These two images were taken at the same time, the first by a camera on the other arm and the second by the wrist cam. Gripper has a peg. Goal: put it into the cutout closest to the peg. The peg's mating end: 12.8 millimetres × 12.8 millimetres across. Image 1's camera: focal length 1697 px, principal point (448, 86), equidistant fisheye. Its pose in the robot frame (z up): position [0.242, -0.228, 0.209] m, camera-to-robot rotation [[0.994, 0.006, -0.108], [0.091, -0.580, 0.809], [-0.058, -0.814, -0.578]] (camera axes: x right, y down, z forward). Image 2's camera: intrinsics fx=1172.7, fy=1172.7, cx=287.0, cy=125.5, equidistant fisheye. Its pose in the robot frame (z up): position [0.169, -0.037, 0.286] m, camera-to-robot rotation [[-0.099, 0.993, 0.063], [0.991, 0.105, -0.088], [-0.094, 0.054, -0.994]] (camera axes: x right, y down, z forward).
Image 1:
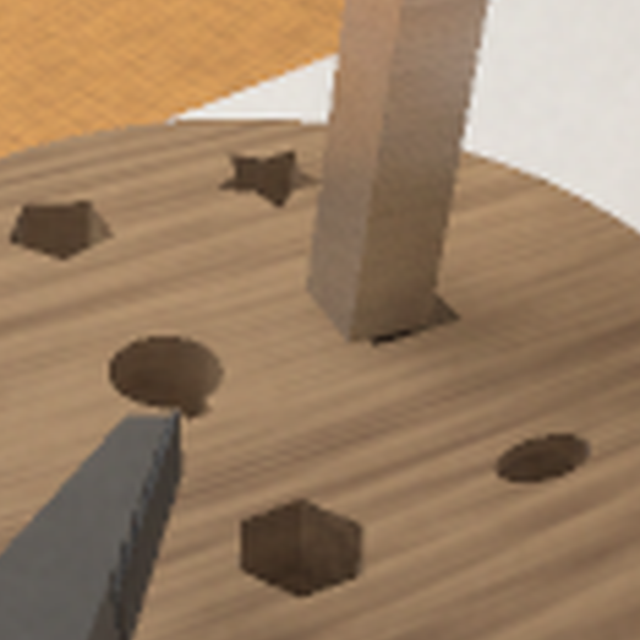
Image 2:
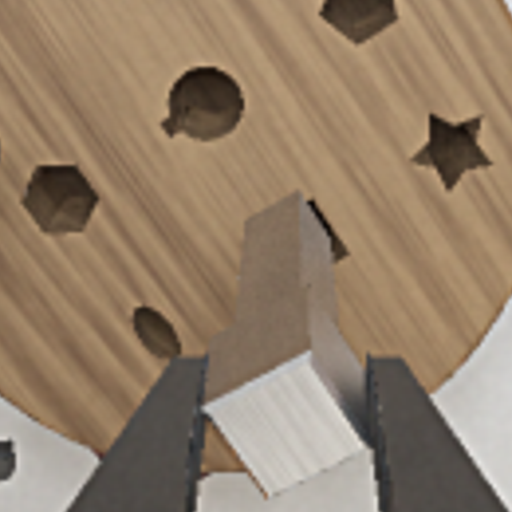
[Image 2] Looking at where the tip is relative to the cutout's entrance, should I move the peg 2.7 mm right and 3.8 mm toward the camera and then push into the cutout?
No. That move goes the wrong way. Tilt the peg's tail end 3° toward the camera, pivoting on its tip. Twist it 2° counterclockwise, as seen from its tail end. Shift the peg 2.7 mm right and 3.8 mm away from the camera. Then guide it straight in.
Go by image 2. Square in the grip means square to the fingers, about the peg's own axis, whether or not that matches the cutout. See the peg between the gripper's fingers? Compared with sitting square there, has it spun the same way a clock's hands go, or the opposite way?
It has spun the opposite way to a clock's hands, by 31°.
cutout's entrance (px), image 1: (392, 304)
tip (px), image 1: (366, 309)
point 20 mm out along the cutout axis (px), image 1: (404, 187)
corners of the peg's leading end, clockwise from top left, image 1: (309, 293), (383, 276), (424, 325), (349, 343)
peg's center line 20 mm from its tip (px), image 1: (385, 193)
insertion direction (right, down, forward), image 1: [-0.10, 0.87, 0.49]
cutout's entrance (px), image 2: (301, 244)
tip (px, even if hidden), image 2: (287, 229)
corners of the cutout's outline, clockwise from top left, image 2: (252, 234), (312, 197), (350, 254), (291, 290)
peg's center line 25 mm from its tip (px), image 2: (288, 275)
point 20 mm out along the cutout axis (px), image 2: (303, 276)
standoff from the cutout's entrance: 0.8 mm
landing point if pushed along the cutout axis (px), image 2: (287, 228)
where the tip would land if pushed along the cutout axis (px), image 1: (366, 314)
